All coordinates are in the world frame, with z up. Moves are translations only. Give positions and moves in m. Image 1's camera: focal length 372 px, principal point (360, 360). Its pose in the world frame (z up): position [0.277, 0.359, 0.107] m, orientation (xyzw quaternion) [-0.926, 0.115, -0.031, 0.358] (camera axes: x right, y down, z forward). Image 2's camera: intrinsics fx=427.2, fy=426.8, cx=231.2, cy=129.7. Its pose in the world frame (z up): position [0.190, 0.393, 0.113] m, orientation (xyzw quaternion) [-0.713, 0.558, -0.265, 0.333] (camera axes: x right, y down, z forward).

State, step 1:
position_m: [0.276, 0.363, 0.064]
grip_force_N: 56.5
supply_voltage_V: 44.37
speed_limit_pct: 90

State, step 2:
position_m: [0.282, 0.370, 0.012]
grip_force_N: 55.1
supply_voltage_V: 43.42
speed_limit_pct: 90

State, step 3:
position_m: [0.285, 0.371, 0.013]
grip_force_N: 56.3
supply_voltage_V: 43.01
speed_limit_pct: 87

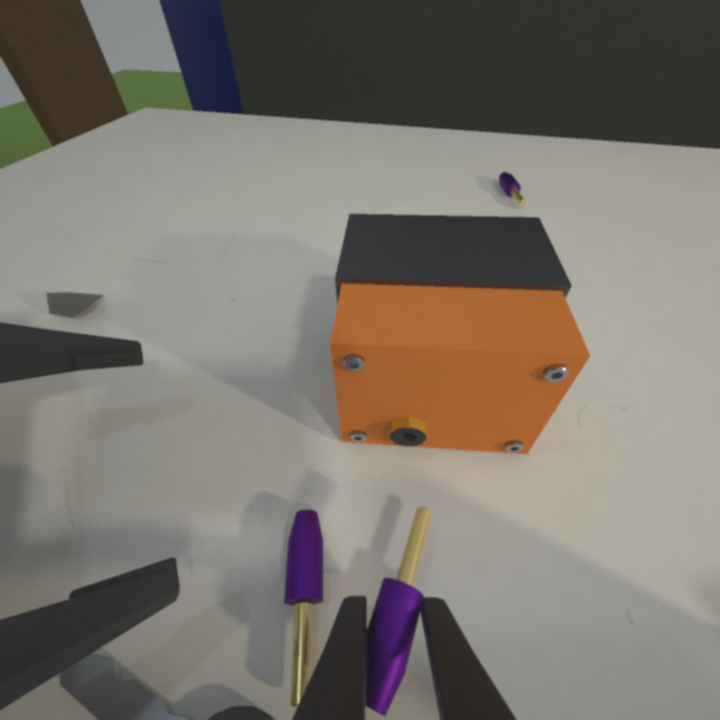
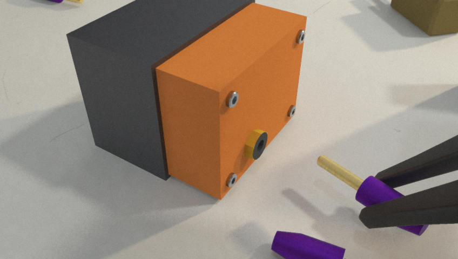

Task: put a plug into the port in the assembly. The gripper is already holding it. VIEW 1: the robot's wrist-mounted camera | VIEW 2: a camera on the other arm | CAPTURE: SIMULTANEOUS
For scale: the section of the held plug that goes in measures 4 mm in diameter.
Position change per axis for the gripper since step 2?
[0.003, 0.001, 0.001]
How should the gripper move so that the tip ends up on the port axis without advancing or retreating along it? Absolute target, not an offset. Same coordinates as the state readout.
[0.281, 0.372, 0.012]
